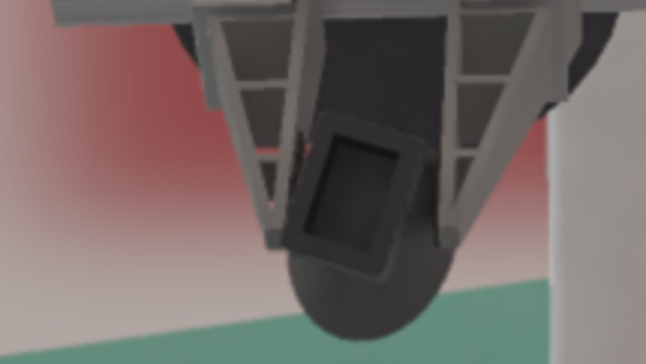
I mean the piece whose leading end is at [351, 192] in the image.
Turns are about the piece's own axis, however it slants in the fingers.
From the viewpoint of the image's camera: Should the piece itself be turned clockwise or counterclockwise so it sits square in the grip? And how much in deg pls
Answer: counterclockwise, 17.9 deg
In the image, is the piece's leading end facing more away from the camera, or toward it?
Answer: toward
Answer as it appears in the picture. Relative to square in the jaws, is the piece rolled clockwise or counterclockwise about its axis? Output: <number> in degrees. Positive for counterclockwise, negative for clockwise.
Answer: -17.9
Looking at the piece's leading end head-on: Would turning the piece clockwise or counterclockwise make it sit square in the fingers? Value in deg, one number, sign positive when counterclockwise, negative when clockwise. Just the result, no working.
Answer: 17.9
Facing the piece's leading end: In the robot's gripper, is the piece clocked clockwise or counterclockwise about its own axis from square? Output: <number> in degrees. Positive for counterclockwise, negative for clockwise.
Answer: -17.9
